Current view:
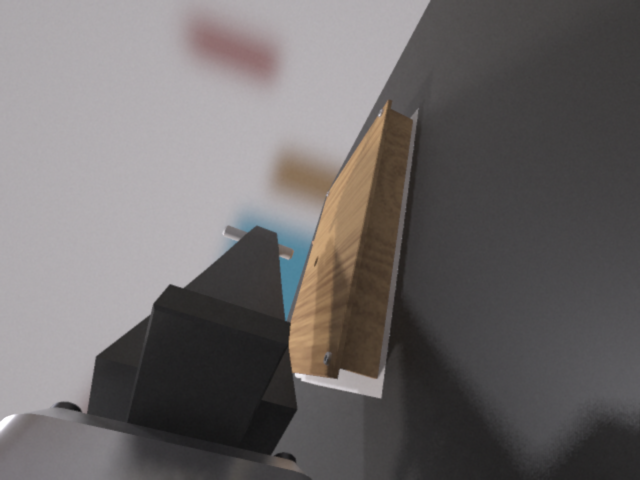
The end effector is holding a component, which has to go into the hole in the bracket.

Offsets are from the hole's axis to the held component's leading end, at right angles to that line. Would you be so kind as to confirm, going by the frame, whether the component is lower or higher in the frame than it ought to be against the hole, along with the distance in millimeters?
Lower, 1.4 mm

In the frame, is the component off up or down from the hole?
down
